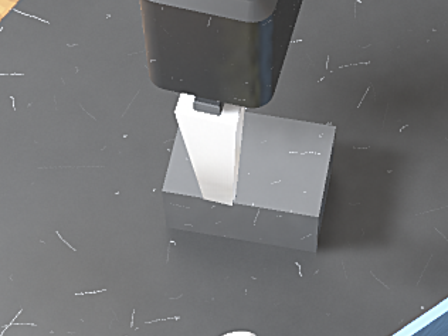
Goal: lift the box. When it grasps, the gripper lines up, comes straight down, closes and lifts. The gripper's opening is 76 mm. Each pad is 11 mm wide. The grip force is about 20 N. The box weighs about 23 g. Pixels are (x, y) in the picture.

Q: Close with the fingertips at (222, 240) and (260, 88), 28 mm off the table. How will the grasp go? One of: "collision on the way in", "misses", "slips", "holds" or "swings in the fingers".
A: holds
